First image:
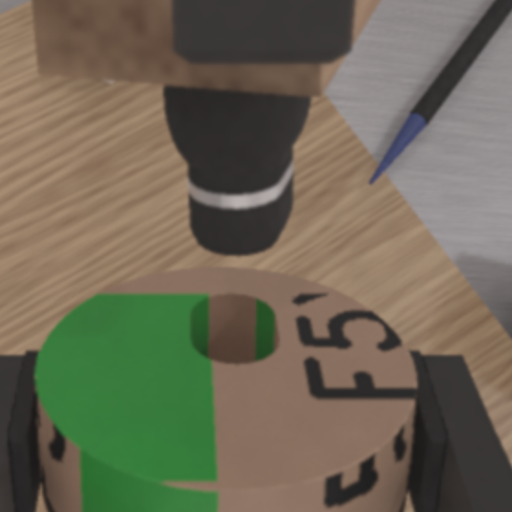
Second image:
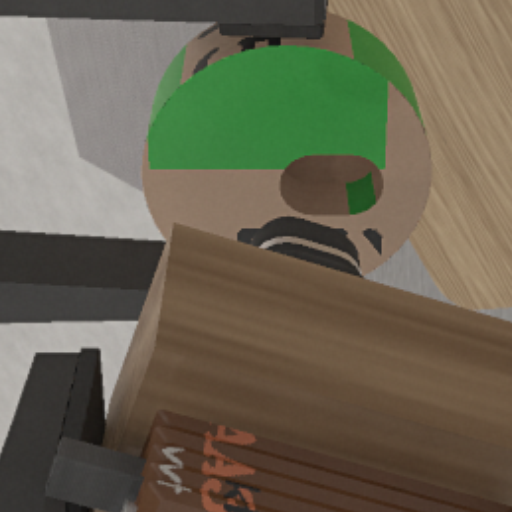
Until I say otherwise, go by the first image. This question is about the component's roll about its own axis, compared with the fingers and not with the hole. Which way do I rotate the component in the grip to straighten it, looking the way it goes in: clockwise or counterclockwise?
counterclockwise

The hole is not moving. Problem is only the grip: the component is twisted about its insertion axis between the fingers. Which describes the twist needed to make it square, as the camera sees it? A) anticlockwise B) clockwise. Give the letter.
A

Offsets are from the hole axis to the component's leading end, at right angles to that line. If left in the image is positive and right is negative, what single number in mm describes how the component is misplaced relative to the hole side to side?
-0.8 mm

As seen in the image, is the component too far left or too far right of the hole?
Too far right

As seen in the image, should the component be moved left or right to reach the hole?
Left

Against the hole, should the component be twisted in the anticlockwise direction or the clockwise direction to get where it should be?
anticlockwise

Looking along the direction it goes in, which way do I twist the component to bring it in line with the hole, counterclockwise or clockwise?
Twist it 19° counterclockwise.

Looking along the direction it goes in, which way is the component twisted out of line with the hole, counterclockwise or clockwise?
It's twisted 19° clockwise out of line.

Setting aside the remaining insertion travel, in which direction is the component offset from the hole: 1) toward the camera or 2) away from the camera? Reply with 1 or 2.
1

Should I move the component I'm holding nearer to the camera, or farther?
I should move it farther.

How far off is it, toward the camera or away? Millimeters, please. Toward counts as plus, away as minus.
+4.9 mm

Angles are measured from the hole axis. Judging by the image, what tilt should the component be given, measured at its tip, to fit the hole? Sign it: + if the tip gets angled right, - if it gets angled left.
-2°

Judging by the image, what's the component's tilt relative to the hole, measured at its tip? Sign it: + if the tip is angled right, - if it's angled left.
2°

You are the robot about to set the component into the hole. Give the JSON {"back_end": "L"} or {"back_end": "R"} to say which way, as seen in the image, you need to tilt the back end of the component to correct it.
{"back_end": "R"}
